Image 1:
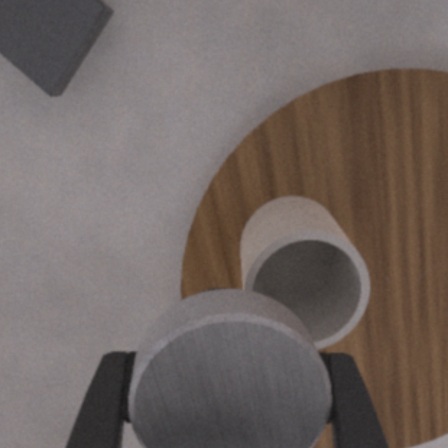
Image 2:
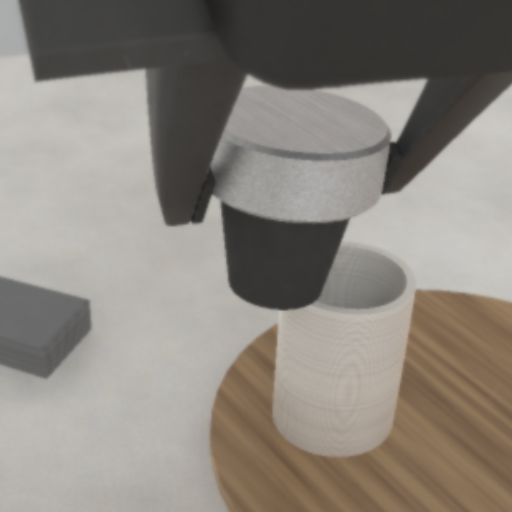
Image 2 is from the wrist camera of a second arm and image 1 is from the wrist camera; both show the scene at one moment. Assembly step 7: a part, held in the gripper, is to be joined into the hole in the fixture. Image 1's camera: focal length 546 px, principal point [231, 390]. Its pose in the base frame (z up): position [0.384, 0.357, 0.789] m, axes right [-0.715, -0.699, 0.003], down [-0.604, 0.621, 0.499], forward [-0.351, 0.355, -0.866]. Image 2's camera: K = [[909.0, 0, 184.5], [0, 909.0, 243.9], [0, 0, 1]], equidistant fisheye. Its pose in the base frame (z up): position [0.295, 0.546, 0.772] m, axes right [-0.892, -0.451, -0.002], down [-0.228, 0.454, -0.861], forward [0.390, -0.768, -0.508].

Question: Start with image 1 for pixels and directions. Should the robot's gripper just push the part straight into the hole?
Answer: Not yet. Tilt the part's rear end 4° left, pivoting on its leading end. Shift the part 21.7 mm right and 2.6 mm to the near side. Then slide it straight in.
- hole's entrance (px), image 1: [306, 294]
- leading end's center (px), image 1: [219, 327]
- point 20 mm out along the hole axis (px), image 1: [318, 327]
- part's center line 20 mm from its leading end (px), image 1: [225, 366]
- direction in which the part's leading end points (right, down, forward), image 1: [-0.07, -0.50, 0.86]
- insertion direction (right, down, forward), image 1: [0.00, -0.50, 0.87]
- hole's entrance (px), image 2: [349, 276]
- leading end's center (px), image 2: [275, 284]
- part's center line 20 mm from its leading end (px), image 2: [286, 198]
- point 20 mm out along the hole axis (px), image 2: [357, 197]
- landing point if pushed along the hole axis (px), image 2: [273, 307]
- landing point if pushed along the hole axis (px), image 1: [220, 318]
